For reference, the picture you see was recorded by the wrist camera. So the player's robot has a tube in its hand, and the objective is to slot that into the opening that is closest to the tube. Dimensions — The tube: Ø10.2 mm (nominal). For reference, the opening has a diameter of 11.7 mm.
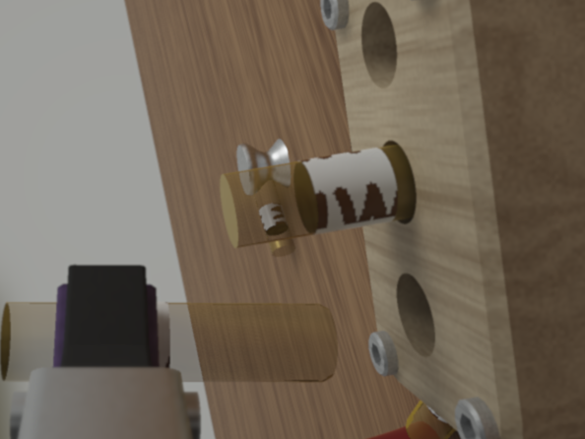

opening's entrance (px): [414, 314]
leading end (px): [327, 342]
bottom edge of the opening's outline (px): [426, 357]
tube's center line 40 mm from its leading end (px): [26, 341]
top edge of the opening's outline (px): [403, 273]
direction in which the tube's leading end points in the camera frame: [1.00, 0.01, 0.02]
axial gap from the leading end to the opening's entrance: 13.9 mm
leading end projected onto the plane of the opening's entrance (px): [428, 324]

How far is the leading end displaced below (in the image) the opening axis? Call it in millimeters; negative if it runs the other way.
1.6

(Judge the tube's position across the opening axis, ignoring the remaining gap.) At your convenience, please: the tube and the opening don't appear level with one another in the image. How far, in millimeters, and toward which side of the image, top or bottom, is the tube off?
Toward the bottom, 1.6 mm

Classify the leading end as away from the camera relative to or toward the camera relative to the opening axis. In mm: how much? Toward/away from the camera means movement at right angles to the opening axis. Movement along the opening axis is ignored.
toward, 3.7 mm

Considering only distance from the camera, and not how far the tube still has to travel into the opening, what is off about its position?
It is too close to the camera

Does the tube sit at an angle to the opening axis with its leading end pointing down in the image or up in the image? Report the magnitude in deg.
down, 10°

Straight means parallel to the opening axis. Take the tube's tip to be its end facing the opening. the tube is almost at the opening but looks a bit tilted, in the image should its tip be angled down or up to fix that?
its tip should be angled up.
